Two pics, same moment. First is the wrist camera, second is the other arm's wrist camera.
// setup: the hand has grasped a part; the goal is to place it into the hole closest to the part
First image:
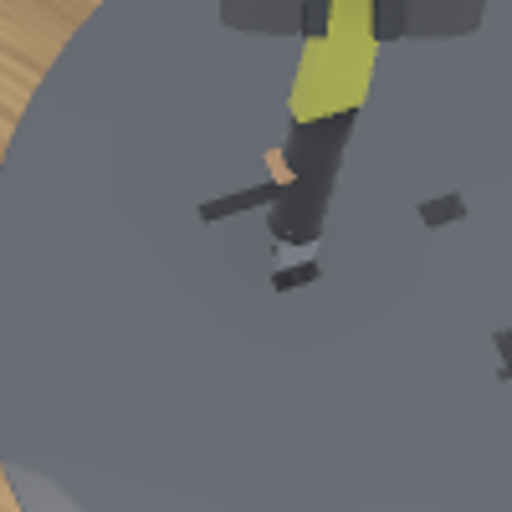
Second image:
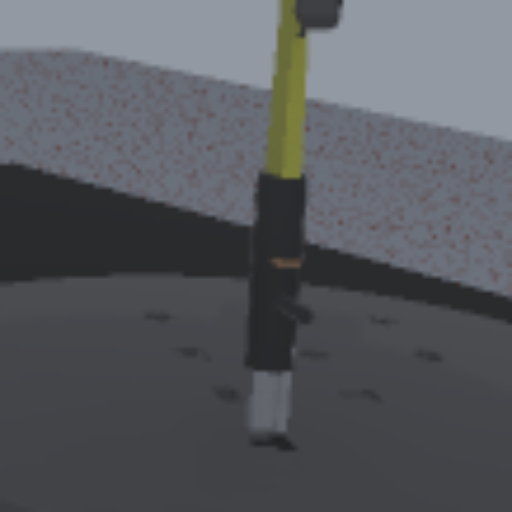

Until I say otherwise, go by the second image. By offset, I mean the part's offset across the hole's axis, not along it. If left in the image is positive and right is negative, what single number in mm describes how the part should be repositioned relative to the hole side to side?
-1.1 mm

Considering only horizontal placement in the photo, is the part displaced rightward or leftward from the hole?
It's displaced leftward.

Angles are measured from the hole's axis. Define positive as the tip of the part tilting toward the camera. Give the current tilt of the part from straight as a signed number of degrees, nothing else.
4

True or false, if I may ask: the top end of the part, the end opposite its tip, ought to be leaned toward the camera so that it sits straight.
True

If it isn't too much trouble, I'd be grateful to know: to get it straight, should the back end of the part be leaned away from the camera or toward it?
Toward

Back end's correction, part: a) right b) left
a

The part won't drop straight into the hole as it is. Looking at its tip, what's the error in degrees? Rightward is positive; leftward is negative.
+2°
